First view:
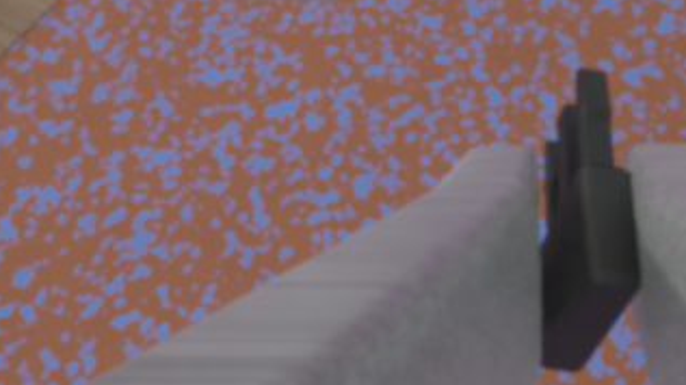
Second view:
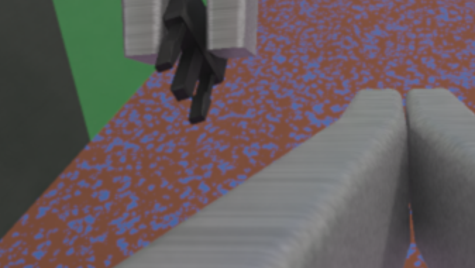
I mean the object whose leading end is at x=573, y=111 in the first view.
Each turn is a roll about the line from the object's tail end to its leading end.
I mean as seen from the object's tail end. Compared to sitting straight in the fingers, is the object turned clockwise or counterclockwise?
Clockwise
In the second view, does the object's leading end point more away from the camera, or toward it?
Toward
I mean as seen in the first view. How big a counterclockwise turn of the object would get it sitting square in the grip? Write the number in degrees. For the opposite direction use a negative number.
16
